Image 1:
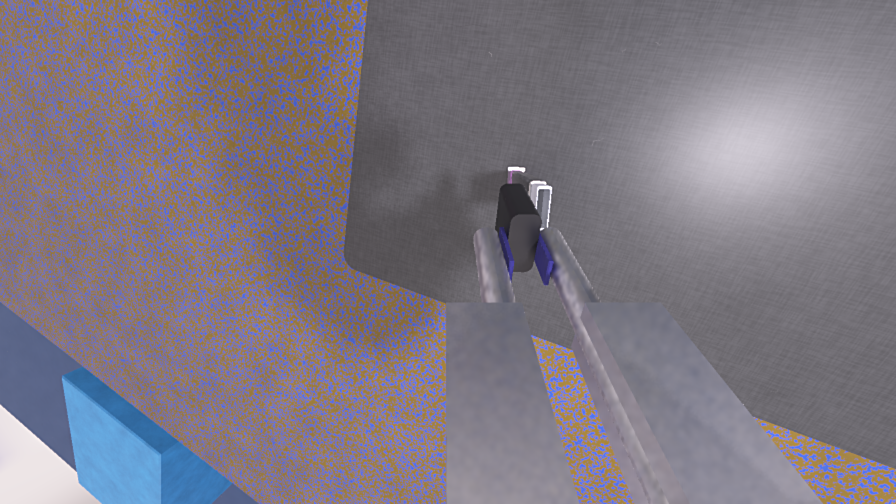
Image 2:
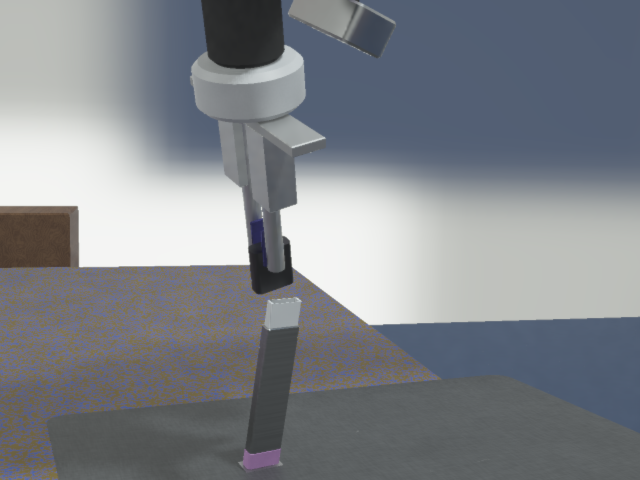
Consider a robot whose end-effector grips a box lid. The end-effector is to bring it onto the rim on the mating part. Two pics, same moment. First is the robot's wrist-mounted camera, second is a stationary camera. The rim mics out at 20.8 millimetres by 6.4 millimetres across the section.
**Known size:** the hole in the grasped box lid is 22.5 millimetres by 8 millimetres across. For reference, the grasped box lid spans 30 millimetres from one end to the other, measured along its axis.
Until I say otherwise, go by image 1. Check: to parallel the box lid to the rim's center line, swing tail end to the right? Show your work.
Leading end at [509, 210]
20 mm back along its center line: [517, 232]
If it were straight, that would be at [514, 218]
The difference has a component of 4.5 px to the right
At about 2.53 px/mm, that's 4.5 / 2.53 = 1.8 mm
Its tail end leans asin(1.8 / 20) = 5° that way, so its leading end points to the left
Answer: No
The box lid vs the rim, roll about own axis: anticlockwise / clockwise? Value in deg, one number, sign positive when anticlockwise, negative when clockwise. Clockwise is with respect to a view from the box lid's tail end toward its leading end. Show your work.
Across its leading end, its midline runs from [497, 209] to [522, 210]
Matched to the rim, that would run from [497, 210] to [522, 210]
So it's rolled about 1° clockwise
Answer: -1
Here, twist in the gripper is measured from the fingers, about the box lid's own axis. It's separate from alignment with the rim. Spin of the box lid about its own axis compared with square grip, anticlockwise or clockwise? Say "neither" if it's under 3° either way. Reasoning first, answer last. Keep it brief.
Across its leading end, its midline runs from [497, 209] to [522, 210]
Square in the fingers, that would run from [497, 210] to [522, 210]
So it's rolled about 1° clockwise
Answer: neither
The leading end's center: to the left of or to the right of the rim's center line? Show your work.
Leading end at [509, 210], rim at [542, 209]
Gap along the axis ≈ 4.0 mm
Pushed straight on, it lands at [508, 208]
Its miss has a component of 33.8 px to the left
Scale that way ≈ 2.19 px/mm
Offset = 33.8 / 2.19 = 15.4 mm
Answer: Left
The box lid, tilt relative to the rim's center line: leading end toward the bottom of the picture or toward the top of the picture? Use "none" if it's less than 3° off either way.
Up
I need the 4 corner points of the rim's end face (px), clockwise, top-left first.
[537, 186], [552, 186], [547, 231], [533, 230]
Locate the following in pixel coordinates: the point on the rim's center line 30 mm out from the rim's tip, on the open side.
[557, 222]
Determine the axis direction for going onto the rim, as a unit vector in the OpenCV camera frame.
[0.09, -0.29, 0.95]
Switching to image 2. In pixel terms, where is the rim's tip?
[284, 300]
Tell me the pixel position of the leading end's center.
[273, 285]
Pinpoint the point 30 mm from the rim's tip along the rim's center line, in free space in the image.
[291, 254]
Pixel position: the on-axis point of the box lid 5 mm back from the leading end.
[272, 278]
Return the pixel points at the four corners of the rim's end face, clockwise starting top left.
[267, 300], [296, 297], [301, 301], [272, 304]
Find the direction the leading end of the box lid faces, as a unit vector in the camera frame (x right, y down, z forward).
[0.05, 0.85, 0.52]
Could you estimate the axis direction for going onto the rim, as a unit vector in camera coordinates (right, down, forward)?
[-0.15, 0.94, 0.31]
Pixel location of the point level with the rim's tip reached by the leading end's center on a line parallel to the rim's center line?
[272, 291]
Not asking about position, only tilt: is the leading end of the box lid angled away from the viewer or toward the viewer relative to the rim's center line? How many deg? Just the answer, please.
13° away
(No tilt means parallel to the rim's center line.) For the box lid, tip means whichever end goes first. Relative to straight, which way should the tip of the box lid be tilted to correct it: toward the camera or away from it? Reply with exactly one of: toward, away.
toward
